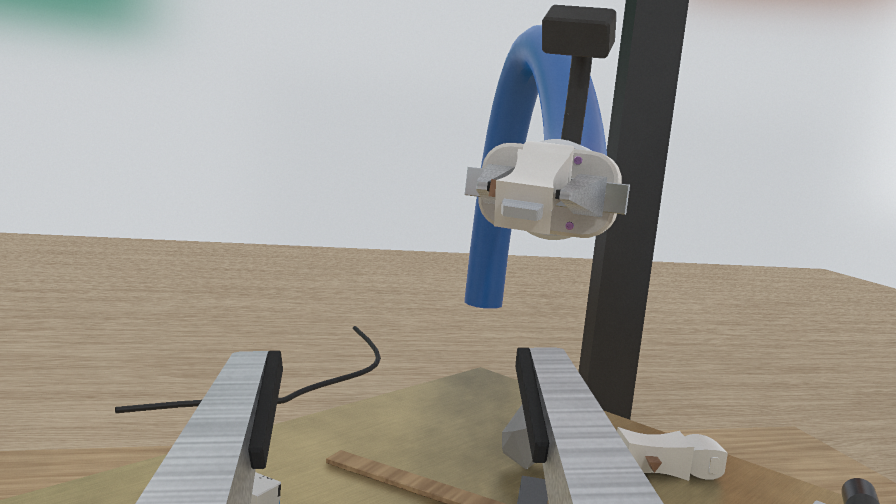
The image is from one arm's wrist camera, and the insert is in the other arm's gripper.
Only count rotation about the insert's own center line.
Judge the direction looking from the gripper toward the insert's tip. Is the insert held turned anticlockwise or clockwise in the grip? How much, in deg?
anticlockwise, 1°

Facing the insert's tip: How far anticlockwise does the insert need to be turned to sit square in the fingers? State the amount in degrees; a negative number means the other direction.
1

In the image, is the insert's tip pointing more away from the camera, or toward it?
toward
